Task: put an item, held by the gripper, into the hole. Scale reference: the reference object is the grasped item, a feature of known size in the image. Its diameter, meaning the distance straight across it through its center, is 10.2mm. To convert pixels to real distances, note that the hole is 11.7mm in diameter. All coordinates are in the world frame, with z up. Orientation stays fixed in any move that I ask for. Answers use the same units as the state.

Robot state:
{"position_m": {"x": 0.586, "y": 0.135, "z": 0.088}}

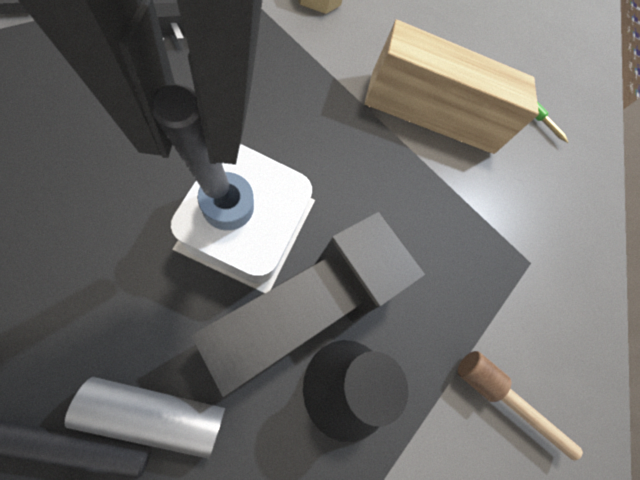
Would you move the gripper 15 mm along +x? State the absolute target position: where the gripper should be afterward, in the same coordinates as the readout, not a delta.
{"x": 0.601, "y": 0.135, "z": 0.088}
